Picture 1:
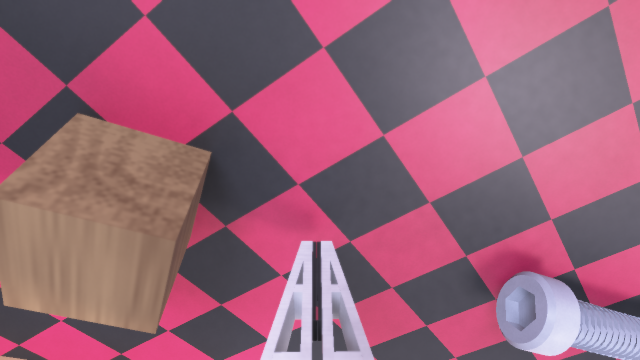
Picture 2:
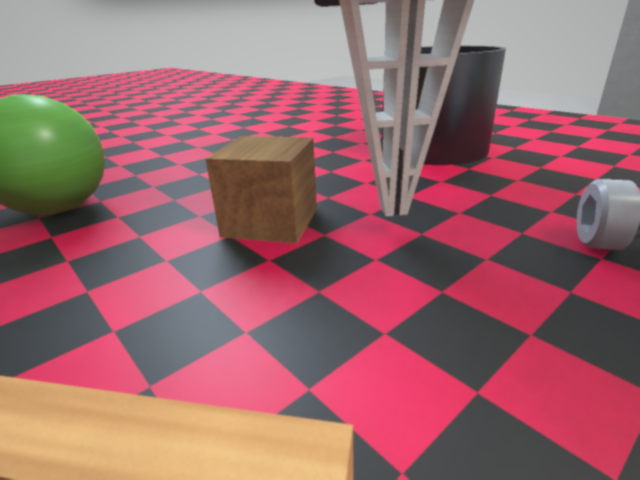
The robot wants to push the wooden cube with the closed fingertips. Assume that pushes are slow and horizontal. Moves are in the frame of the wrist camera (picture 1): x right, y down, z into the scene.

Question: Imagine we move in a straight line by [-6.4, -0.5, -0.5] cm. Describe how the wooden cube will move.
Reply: It slides, and turns clockwise by about 40° (seen from above).
